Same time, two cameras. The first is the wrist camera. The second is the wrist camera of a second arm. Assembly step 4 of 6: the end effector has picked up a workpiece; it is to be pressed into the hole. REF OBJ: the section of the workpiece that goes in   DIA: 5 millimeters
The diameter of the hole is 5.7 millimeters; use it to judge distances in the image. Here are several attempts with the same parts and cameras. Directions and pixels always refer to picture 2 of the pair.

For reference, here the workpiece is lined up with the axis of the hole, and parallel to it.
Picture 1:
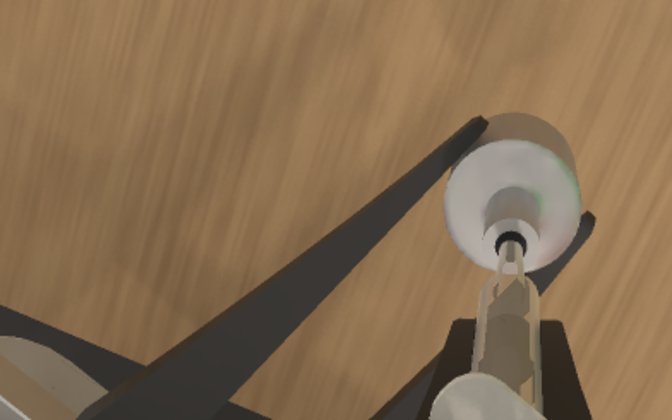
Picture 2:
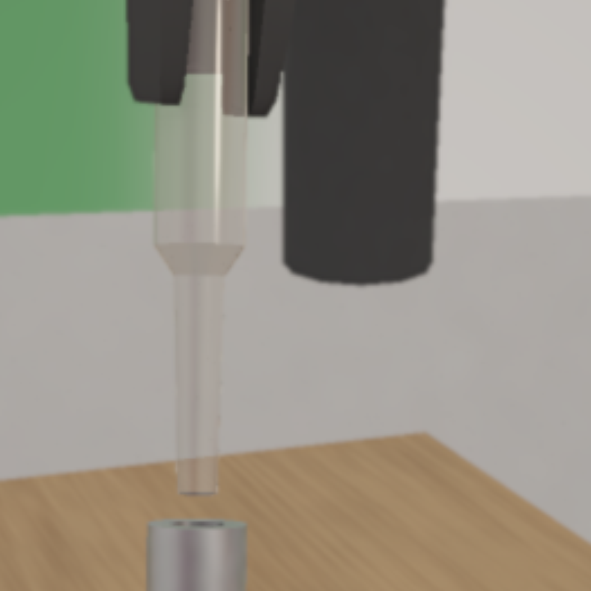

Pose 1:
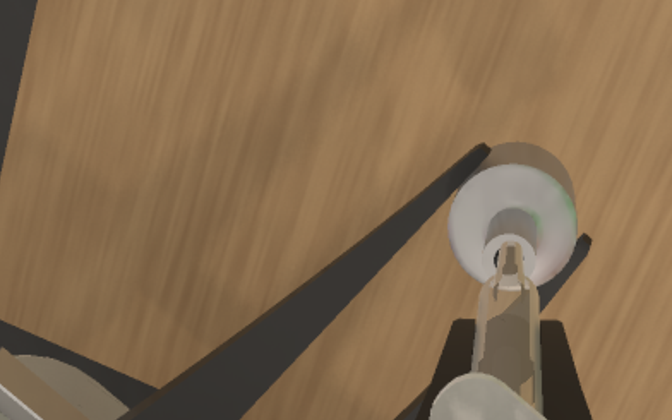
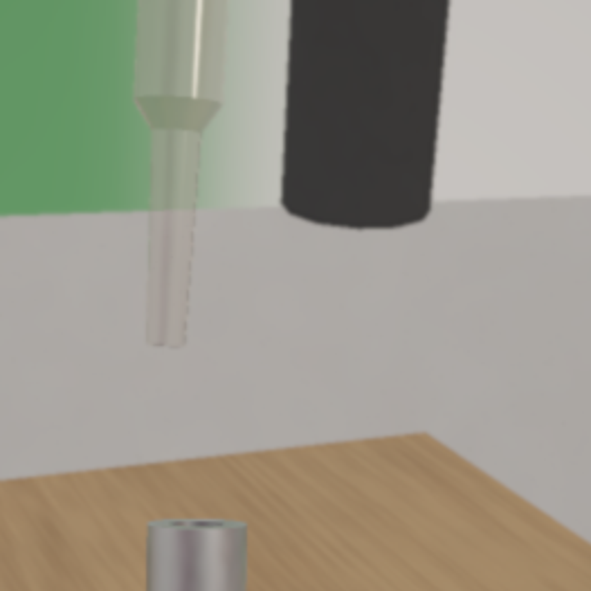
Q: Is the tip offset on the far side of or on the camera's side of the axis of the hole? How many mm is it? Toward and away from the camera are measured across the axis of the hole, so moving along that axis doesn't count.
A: 5.3 mm to the far side
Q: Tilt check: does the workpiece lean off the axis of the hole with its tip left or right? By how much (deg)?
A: 3 deg left
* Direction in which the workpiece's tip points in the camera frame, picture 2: [-0.06, 0.99, 0.10]
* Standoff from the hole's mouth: 17.8 mm

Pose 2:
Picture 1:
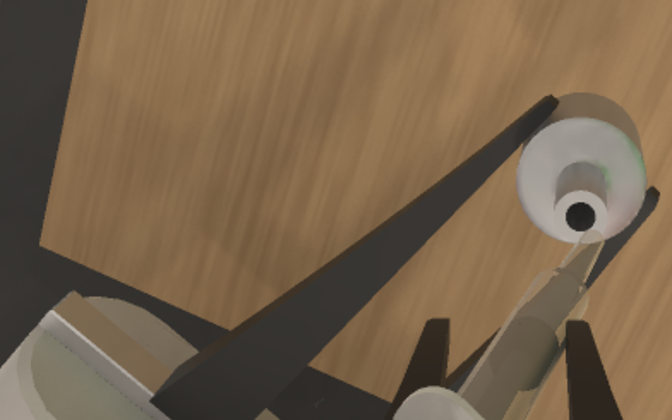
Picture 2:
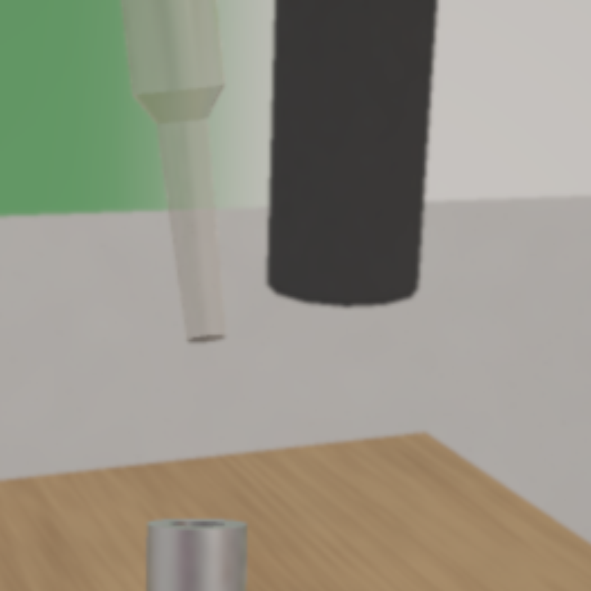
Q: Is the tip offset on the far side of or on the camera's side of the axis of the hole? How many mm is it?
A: 2.4 mm to the far side
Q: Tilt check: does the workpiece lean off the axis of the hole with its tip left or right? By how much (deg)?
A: 7 deg right
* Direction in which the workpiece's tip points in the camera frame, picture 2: [0.10, 0.96, 0.26]
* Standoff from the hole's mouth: 18.6 mm

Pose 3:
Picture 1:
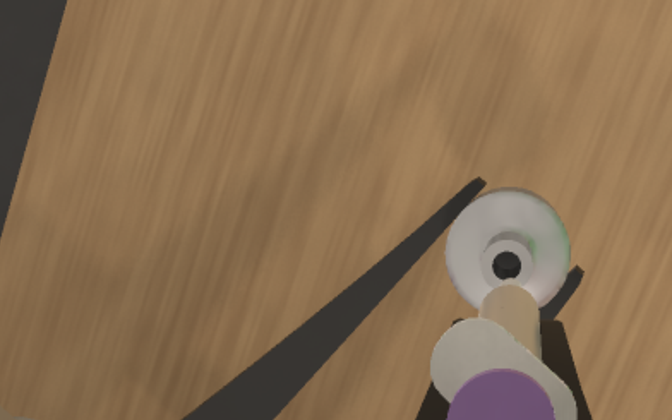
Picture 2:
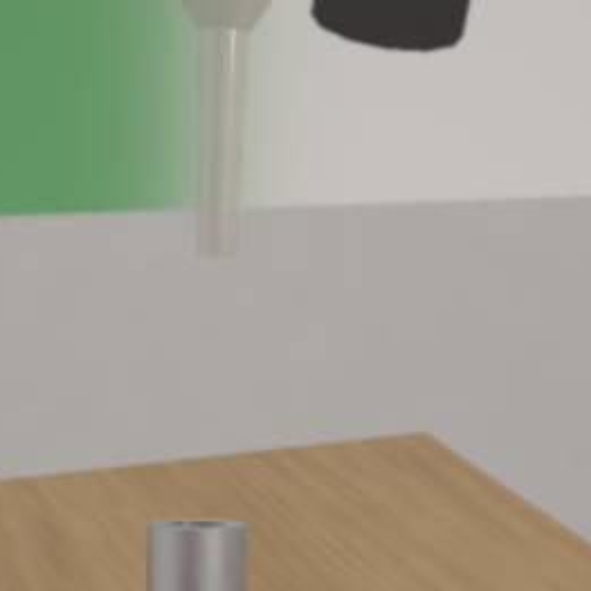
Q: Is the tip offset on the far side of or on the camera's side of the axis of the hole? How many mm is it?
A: 0.4 mm to the camera's side
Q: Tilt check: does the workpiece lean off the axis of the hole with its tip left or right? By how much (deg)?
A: 1 deg left
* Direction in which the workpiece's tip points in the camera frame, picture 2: [-0.03, 0.99, 0.11]
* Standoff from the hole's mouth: 26.7 mm

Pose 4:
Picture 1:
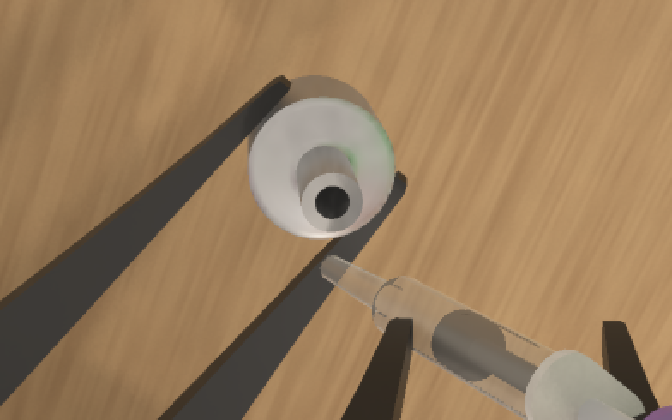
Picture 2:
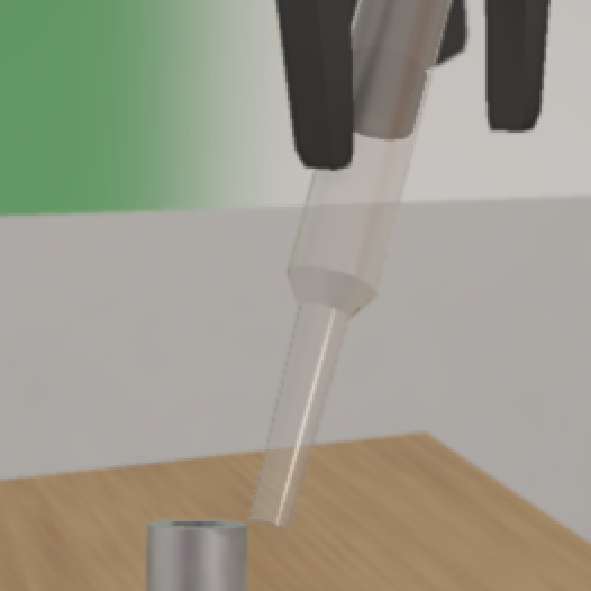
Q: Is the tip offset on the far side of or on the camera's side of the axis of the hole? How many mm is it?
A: 8.3 mm to the camera's side
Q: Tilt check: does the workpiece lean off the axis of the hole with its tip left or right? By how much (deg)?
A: 14 deg left
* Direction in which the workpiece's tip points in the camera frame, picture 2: [-0.25, 0.95, -0.17]
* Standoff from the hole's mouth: 0.8 mm

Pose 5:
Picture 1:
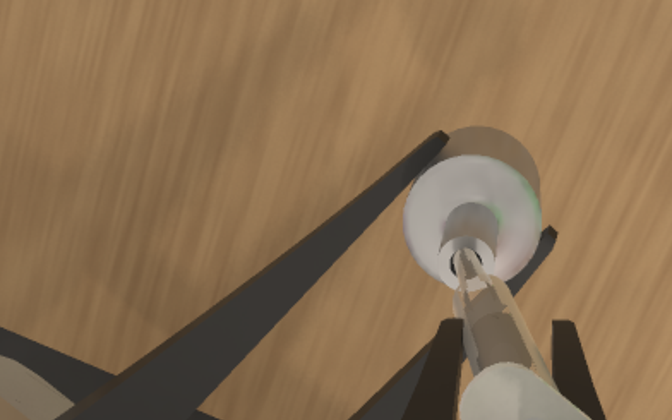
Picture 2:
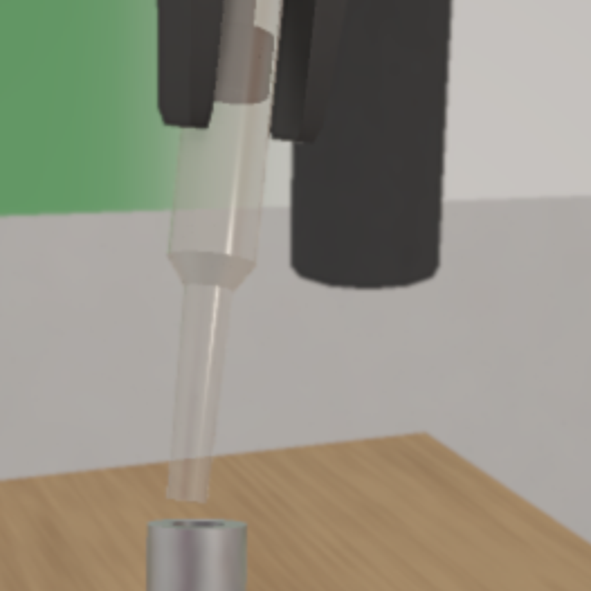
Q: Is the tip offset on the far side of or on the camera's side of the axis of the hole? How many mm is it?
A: 1.1 mm to the far side
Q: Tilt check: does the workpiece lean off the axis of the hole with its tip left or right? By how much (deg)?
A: 5 deg left
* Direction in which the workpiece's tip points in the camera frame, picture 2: [-0.10, 0.99, -0.05]
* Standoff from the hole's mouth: 2.2 mm
